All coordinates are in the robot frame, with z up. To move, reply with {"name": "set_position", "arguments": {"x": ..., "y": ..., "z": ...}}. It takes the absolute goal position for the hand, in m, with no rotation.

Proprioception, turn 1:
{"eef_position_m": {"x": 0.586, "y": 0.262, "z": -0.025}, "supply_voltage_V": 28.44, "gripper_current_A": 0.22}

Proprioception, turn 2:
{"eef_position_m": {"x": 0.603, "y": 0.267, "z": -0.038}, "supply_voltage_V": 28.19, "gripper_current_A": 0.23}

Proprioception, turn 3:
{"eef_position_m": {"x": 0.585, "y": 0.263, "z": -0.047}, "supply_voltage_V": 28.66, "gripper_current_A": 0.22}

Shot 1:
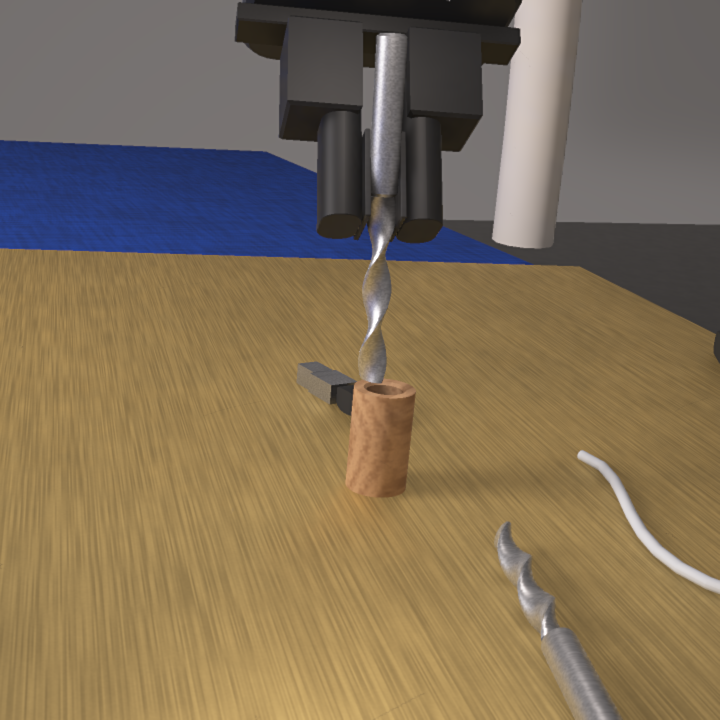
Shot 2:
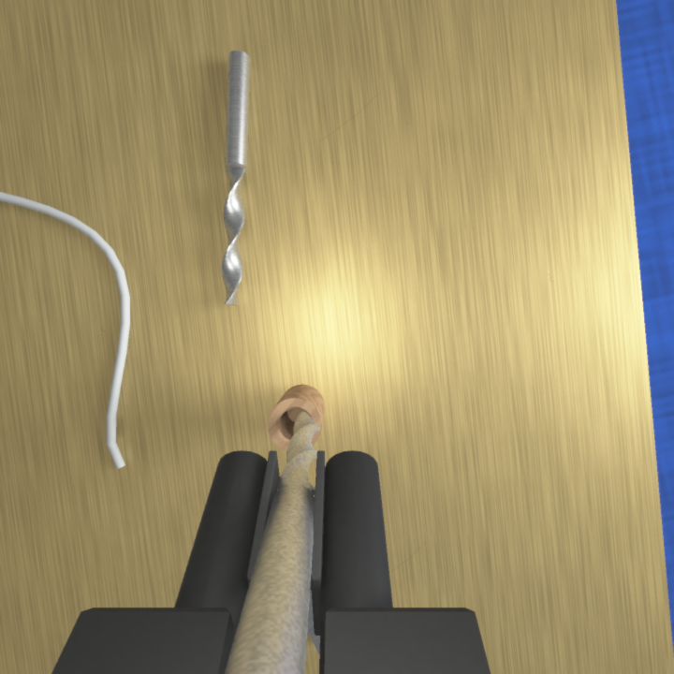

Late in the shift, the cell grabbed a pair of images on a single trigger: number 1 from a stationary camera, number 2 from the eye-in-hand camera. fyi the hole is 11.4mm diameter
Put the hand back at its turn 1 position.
{"name": "set_position", "arguments": {"x": 0.586, "y": 0.262, "z": -0.025}}
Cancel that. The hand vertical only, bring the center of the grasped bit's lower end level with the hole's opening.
{"name": "set_position", "arguments": {"x": 0.585, "y": 0.263, "z": -0.050}}
